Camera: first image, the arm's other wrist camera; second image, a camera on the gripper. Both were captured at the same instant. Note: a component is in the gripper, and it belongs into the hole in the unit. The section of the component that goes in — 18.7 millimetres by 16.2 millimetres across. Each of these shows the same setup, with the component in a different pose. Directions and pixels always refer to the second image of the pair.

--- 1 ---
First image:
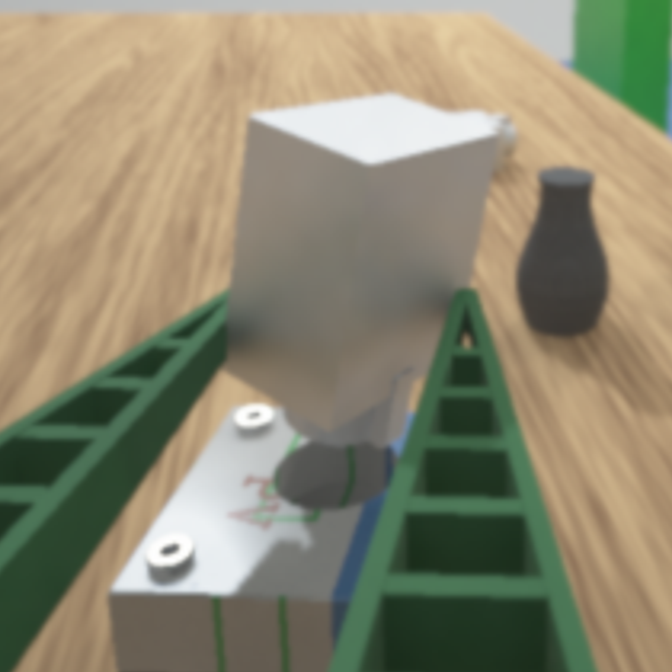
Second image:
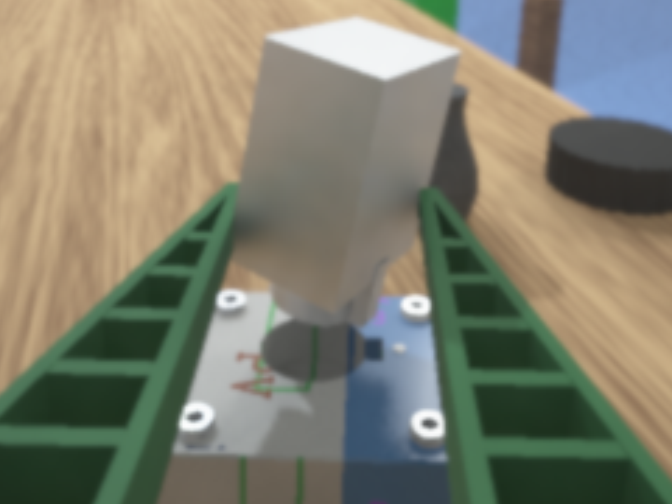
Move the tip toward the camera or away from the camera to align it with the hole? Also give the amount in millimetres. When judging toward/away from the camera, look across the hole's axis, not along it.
Toward, 2.0 mm
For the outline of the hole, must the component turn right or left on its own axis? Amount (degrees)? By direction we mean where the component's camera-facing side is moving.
Right, 28°
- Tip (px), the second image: x=315, y=297
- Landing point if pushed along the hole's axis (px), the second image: x=314, y=339

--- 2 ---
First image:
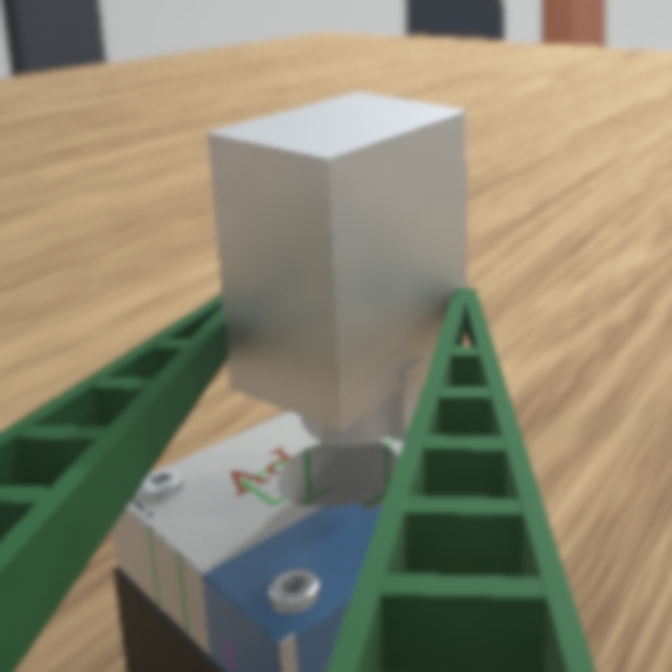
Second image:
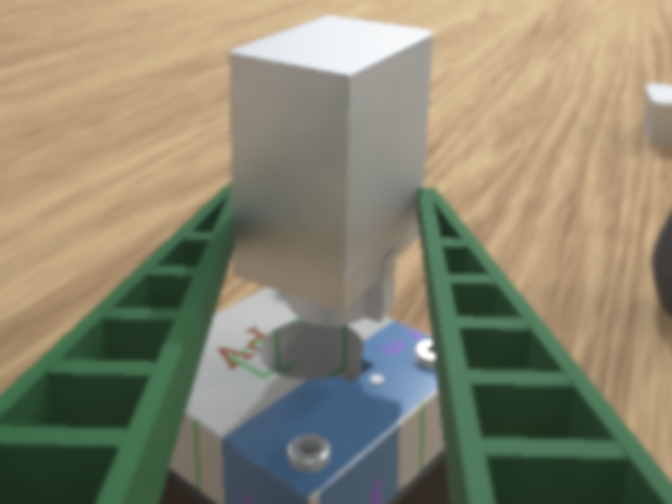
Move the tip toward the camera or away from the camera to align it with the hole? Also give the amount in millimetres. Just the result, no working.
Away, 1.5 mm
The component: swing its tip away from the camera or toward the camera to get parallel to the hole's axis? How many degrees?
Toward, 3°
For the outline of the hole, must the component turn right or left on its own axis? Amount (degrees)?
Left, 12°
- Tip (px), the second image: x=332, y=299
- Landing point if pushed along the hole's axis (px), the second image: x=332, y=351

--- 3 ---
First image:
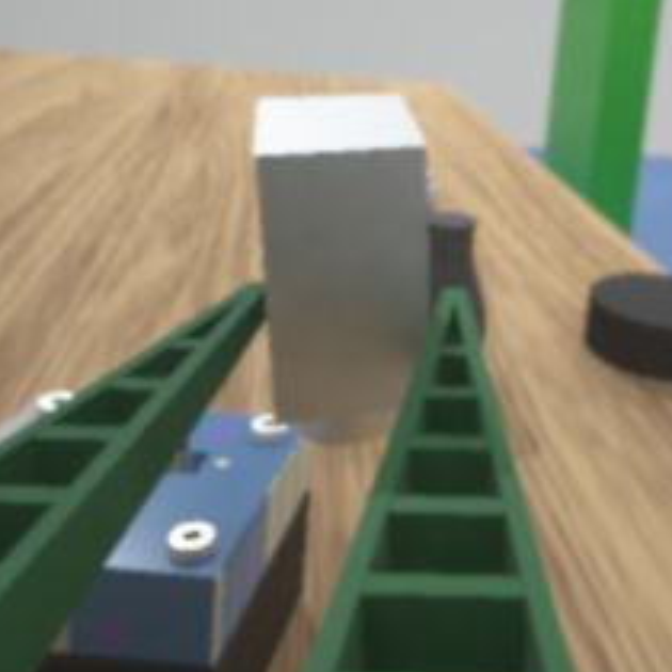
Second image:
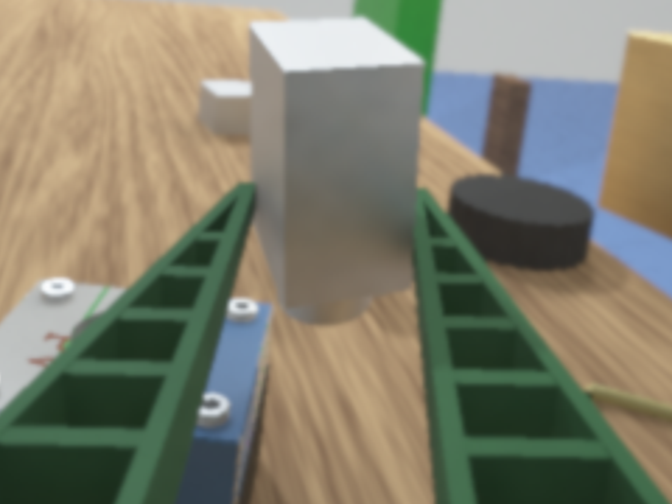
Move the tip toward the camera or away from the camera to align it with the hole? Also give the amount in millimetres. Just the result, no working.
Away, 4.9 mm
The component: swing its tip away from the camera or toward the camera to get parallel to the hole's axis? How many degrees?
Toward, 6°
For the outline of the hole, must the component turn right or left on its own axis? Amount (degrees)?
Left, 18°
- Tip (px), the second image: x=324, y=299
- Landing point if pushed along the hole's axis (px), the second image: x=318, y=356

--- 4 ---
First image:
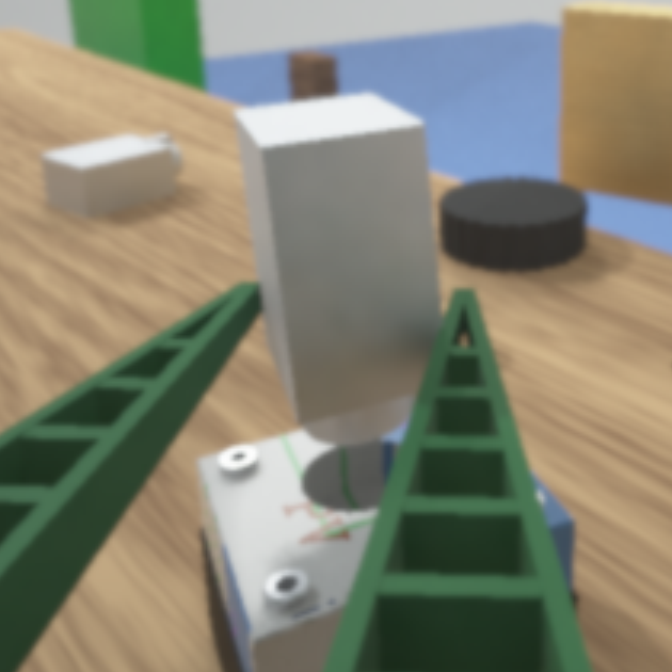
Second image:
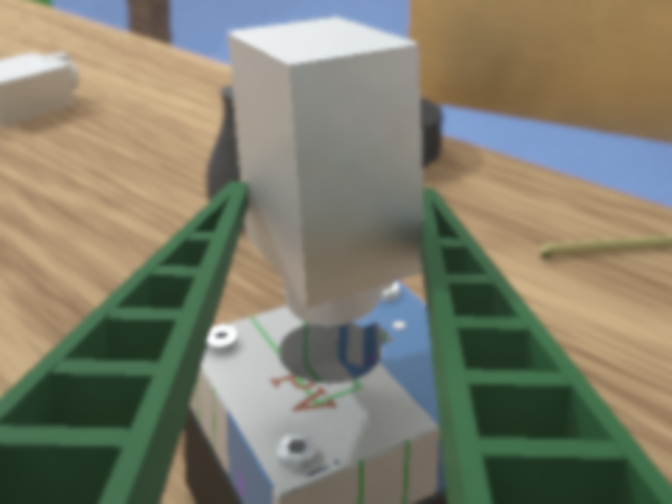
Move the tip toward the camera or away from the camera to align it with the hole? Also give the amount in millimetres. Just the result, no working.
Away, 3.0 mm
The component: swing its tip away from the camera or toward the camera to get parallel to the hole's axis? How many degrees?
Away, 2°
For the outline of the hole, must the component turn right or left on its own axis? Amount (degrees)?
Right, 4°
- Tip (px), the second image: x=333, y=300
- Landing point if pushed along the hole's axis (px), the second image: x=332, y=360

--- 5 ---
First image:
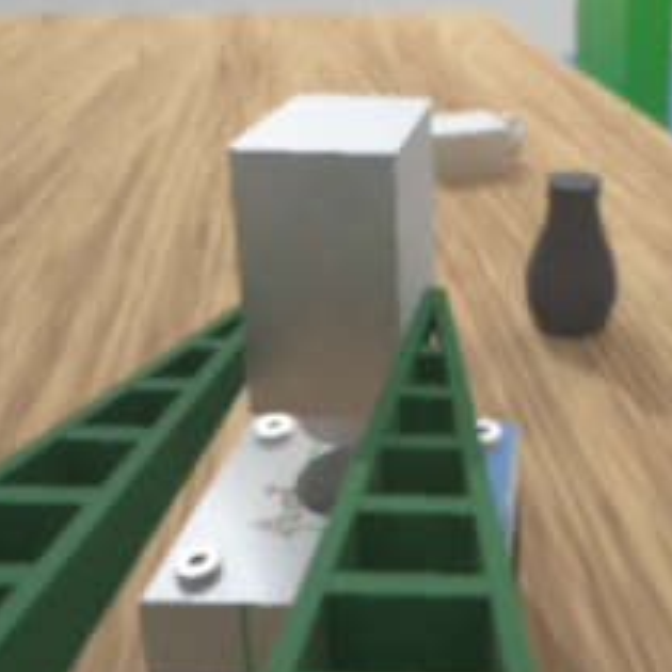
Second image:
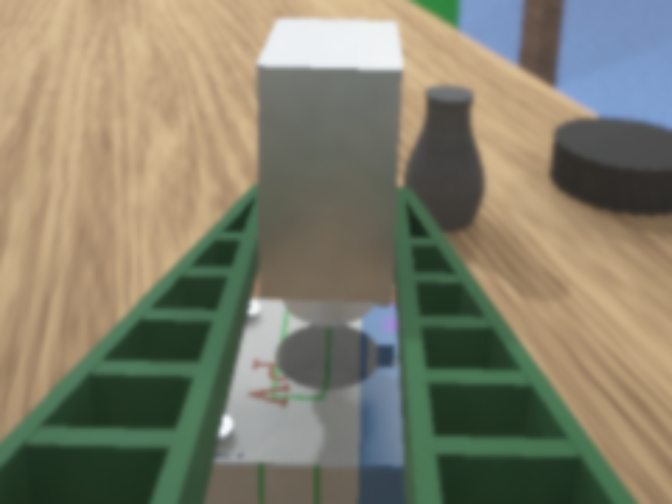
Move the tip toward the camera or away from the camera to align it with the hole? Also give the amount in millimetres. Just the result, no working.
0.0 mm
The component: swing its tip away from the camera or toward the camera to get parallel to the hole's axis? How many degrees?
0°
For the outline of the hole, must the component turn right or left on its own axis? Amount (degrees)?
0°
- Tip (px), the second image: x=329, y=299
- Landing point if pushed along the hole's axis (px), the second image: x=328, y=354
